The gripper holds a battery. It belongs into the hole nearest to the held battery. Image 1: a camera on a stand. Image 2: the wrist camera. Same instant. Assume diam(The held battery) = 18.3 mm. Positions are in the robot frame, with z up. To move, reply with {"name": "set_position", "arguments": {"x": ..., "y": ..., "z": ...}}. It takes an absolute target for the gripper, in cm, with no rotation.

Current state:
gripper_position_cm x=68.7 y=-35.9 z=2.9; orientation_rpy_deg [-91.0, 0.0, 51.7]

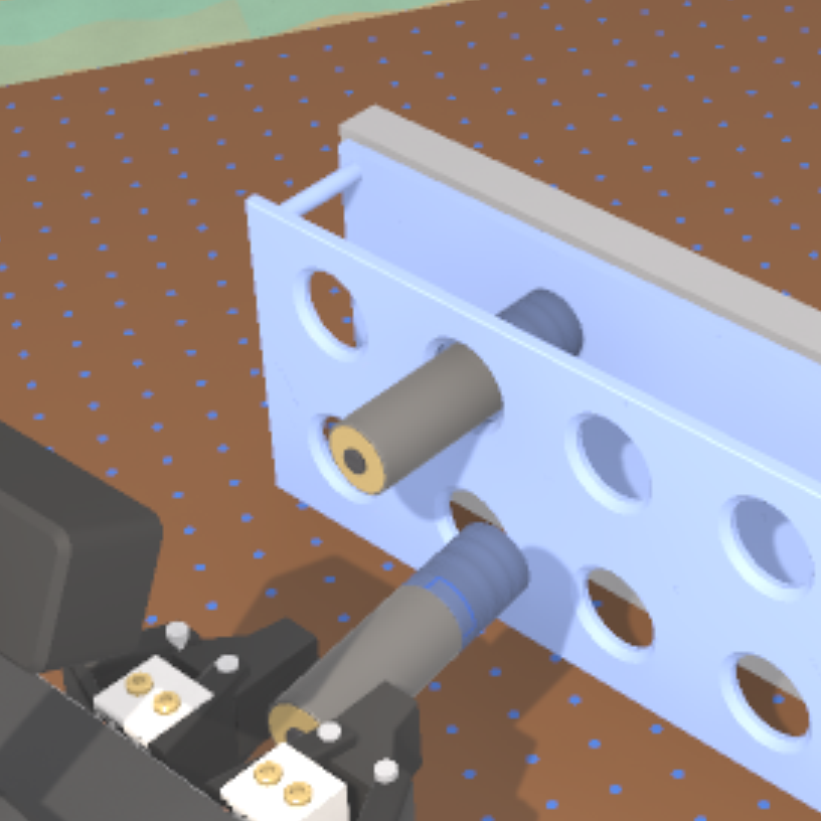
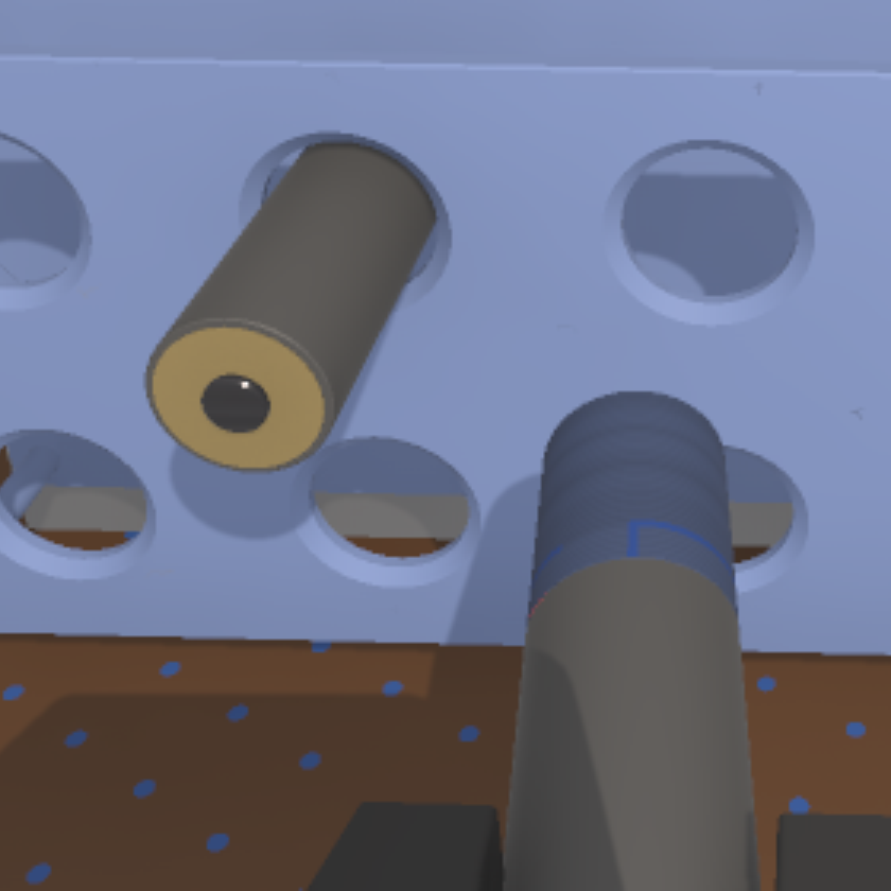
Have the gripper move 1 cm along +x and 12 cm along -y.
{"name": "set_position", "arguments": {"x": 69.7, "y": -47.9, "z": 2.9}}
